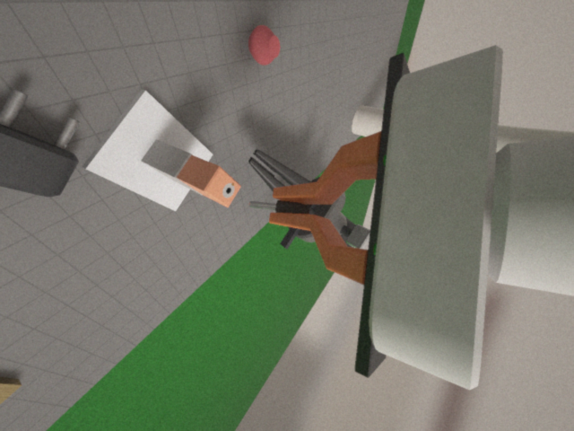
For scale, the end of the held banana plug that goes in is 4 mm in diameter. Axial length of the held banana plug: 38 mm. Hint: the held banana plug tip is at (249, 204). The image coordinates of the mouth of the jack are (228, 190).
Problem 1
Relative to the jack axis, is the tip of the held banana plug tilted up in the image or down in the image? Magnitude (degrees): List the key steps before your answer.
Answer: Tip at (249, 204)
30 mm back along its center line: (296, 209)
If it were straight, that would be at (289, 222)
The difference has a component of 15.4 px up in the image
At about 1.71 px/mm, that's 15.4 / 1.71 = 9.0 mm
Its tail end leans asin(9.0 / 30) = 17° that way, so its tip points down in the image
Final answer: down, 17 degrees

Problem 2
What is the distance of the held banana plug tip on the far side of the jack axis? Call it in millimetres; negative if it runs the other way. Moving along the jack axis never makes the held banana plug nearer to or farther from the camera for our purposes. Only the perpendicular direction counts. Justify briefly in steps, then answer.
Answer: Tip at (249, 204), jack at (228, 190)
Gap along the axis ≈ 19.2 mm
Pushed straight in, it lands at (228, 193)
Its miss has a component of 1.1 px farther from the camera
Scale that way ≈ 1.09 px/mm
Offset = 1.1 / 1.09 = 1.0 mm
Final answer: +1.0

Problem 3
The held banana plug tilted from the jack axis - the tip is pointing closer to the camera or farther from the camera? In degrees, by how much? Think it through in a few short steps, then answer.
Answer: If it were straight, the held banana plug would be seen about 53° from end-on
It's seen about 67° from end-on
Its tail end leans 67 - 53 = 14° farther from the camera, so its tip points closer to the camera
Final answer: closer, 14 degrees
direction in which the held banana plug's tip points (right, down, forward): [-0.98, -0.12, 0.18]
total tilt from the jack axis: 22 degrees
